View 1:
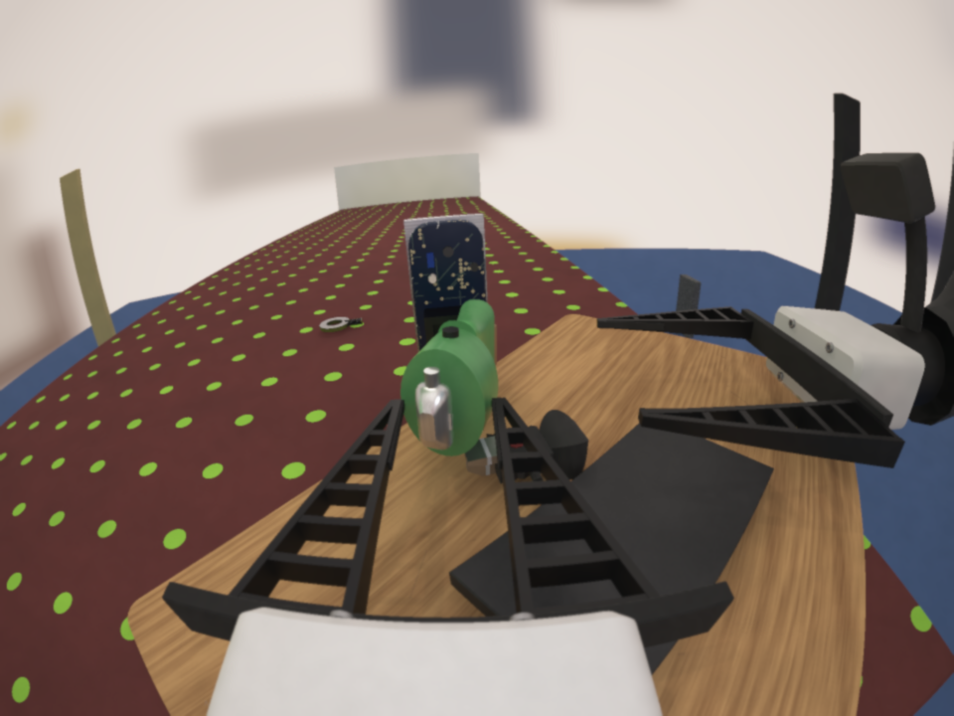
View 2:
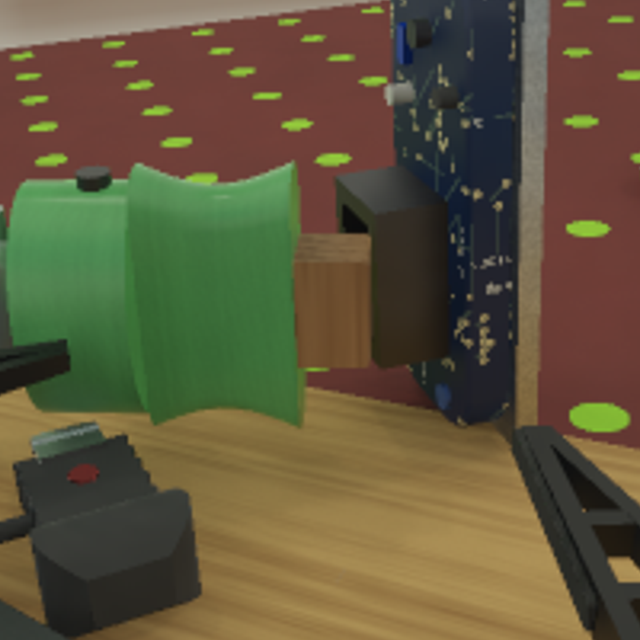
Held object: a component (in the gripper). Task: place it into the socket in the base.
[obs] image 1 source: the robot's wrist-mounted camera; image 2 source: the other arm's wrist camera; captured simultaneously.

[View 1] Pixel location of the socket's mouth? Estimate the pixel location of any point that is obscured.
(450, 345)

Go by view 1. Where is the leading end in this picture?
(484, 342)

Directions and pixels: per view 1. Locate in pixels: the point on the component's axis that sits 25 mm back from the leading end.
(470, 363)

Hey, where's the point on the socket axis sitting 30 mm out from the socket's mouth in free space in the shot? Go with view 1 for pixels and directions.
(453, 372)

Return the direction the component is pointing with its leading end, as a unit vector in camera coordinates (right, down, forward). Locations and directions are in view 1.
[0.27, -0.41, 0.87]

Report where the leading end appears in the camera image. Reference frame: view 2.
(370, 300)

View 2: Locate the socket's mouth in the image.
(357, 271)

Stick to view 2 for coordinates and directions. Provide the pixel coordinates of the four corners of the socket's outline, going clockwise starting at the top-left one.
(341, 201), (368, 227), (373, 342), (347, 310)

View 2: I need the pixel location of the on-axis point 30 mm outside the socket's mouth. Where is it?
(212, 297)

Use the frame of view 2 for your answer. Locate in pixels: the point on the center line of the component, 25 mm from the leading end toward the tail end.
(238, 300)

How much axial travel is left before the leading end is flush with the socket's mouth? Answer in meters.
0.0033 m

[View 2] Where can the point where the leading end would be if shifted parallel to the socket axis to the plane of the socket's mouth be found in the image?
(387, 297)

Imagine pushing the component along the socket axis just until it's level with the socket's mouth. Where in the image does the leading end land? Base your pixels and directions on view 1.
(484, 340)

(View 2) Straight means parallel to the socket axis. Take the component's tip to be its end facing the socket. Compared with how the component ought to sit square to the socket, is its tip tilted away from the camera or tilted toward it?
Toward it

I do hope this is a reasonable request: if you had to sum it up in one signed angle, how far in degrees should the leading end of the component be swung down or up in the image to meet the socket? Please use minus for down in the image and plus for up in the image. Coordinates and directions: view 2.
+10°

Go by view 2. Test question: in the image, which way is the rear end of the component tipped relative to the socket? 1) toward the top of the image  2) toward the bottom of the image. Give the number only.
1

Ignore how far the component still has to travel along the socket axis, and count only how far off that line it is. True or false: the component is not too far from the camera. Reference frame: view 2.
True

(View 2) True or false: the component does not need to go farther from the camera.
False

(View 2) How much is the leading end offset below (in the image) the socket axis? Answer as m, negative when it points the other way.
0.0061
